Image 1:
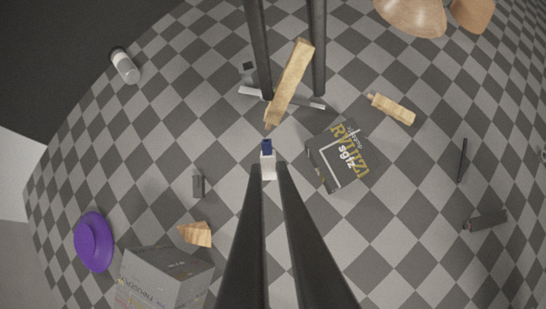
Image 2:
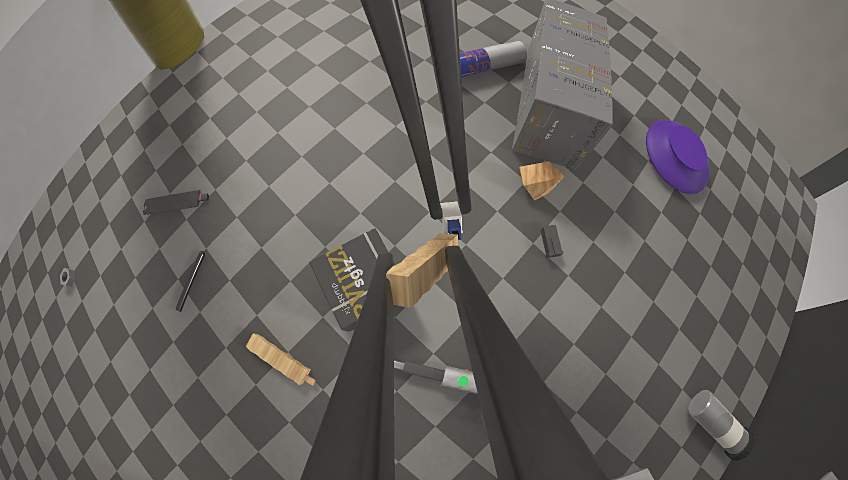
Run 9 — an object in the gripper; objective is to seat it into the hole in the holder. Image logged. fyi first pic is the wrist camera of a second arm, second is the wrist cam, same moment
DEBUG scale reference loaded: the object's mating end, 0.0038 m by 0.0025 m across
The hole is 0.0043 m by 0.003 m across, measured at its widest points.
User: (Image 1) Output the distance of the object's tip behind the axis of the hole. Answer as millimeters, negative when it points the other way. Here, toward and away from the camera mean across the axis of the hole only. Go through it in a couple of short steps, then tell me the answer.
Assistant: Image 1: tip at [267, 127], hole at [266, 140]
Image 2: tip at [454, 242], hole at [455, 234]
Let g be the gap along the axis, d the offset away from image 1's camera, and s the offset to the right in image 1
s ≈ 1.3 mm
In image 1 it looks 7.0 mm out along the axis: 0.93 g + 0.37 d = 7.0
In image 2 it looks 3.0 mm out along the axis: 0.54 g + 0.84 d - 0.06 s = 3.0
Solving: g = 8.2 mm, d = -1.6 mm
Answer: -1.6

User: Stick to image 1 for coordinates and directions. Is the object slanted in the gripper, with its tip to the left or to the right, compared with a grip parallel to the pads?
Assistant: left

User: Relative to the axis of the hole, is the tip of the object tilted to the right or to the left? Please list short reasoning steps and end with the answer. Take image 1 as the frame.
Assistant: Tip at [267, 127]
50 mm back along its center line: [304, 47]
If it were straight, that would be at [257, 37]
The difference has a component of 42.5 px to the right
At about 2.05 px/mm, that's 42.5 / 2.05 = 20.7 mm
Its rear end leans asin(20.7 / 50) = 24° that way, so its tip points to the left
Answer: left

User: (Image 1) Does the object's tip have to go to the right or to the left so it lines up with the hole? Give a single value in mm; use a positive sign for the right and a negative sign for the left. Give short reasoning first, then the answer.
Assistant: Tip at [267, 127], hole at [266, 140]
Gap along the axis ≈ 8.1 mm
Pushed straight in, it lands at [268, 141]
Its miss has a component of 2.3 px to the right
Scale that way ≈ 1.73 px/mm
Offset = 2.3 / 1.73 = 1.3 mm
Answer: -1.3

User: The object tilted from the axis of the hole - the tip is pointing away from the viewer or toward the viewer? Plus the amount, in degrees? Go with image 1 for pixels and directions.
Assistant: 19° away
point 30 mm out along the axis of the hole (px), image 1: [260, 89]
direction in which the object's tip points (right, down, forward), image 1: [-0.35, 0.69, 0.63]
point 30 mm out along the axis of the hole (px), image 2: [465, 274]
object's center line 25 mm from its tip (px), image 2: [432, 261]
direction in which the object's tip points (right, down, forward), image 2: [0.41, -0.29, 0.87]
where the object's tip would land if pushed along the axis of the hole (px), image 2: [452, 232]

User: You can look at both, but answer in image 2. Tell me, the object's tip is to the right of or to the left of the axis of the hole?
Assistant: left

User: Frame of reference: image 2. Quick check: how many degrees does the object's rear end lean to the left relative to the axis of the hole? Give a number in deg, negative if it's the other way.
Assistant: 23

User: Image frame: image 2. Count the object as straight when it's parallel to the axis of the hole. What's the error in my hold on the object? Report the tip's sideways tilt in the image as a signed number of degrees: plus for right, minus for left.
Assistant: 23°
